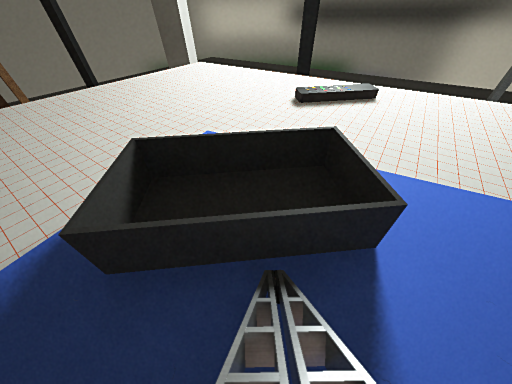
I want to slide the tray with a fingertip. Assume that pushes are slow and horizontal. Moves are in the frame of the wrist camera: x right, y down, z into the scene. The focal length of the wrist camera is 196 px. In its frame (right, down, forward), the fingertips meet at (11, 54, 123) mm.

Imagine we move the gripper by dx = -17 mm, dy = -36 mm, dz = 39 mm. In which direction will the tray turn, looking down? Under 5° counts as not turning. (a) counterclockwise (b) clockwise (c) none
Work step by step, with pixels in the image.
The push goes from (274, 278) to (248, 214).
In the image, it goes mostly up.
The center of mass is at (241, 193).
The push's line passes through the center of mass.
Pushing up, through the center of mass, slides it with almost no turn.
Answer: c
